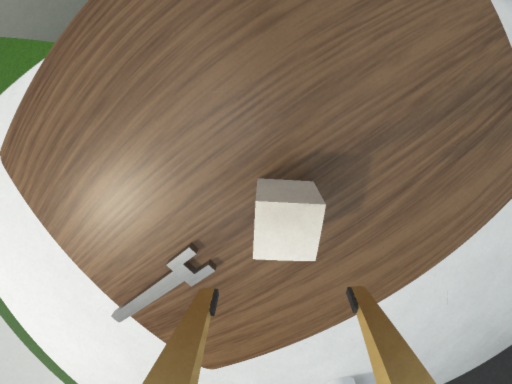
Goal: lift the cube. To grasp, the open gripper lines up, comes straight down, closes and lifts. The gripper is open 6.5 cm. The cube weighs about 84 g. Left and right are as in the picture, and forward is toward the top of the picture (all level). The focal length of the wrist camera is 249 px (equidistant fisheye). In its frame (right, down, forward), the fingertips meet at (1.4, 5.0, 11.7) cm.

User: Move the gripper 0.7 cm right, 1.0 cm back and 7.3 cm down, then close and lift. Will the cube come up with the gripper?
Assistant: Yes

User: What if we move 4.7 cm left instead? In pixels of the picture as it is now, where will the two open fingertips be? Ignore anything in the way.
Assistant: (135, 282) and (254, 291)

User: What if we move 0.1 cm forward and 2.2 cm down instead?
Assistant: (224, 263) and (337, 262)

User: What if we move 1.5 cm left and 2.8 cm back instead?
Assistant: (198, 322) and (311, 324)

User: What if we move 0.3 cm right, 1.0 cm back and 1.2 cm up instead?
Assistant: (223, 321) and (353, 317)

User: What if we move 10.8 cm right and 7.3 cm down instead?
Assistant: (371, 222) and (433, 219)

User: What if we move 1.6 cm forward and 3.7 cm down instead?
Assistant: (226, 228) and (335, 227)

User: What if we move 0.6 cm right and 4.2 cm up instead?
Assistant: (220, 363) and (383, 354)

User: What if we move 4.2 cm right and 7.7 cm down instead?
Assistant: (289, 220) and (368, 219)
